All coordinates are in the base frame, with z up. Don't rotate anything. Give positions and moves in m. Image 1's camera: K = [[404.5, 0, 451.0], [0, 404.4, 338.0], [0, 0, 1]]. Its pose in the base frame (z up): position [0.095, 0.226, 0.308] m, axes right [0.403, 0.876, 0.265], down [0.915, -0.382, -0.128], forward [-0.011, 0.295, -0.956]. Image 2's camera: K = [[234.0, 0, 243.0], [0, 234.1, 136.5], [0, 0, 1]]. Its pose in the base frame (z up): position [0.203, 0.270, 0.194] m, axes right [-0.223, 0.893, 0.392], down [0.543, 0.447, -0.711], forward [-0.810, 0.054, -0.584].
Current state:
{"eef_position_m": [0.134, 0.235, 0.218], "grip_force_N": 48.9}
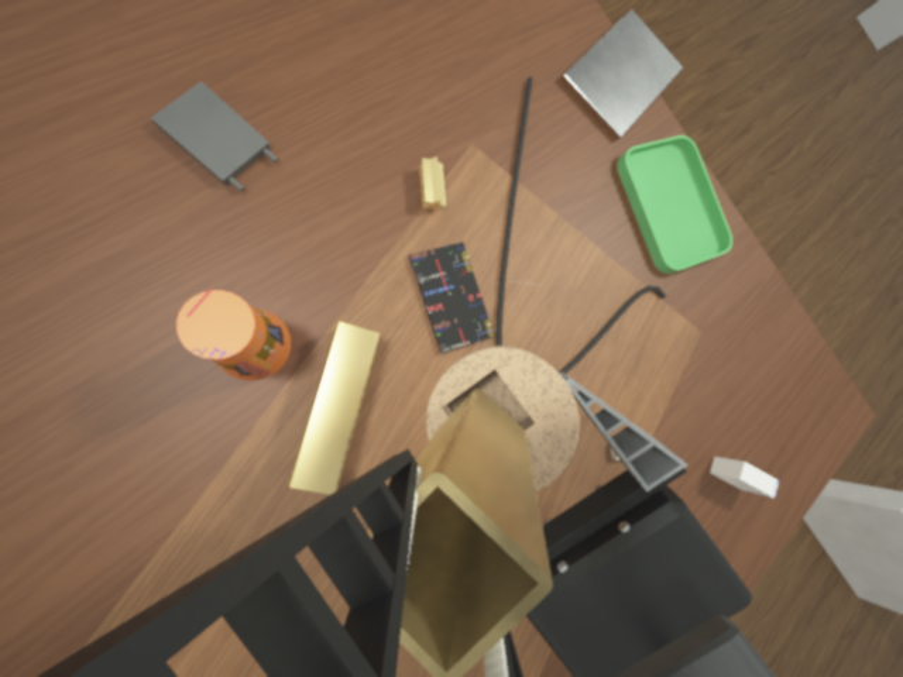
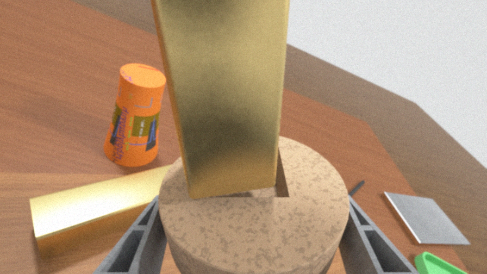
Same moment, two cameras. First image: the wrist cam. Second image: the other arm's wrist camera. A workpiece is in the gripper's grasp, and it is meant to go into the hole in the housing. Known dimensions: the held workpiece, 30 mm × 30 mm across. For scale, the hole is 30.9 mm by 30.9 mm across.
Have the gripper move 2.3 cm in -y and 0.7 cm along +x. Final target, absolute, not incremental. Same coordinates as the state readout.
[0.141, 0.212, 0.218]
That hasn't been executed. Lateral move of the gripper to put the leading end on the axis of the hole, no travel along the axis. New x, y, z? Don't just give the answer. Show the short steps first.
Now at [0.134, 0.235, 0.218]
Move by [-0.005, 0.006, 0.002]
x: 0.134 - 0.005 = 0.129
y: 0.235 + 0.006 = 0.241
z: 0.218 + 0.002 = 0.220
So: [0.129, 0.241, 0.220]
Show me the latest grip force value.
48.9 N
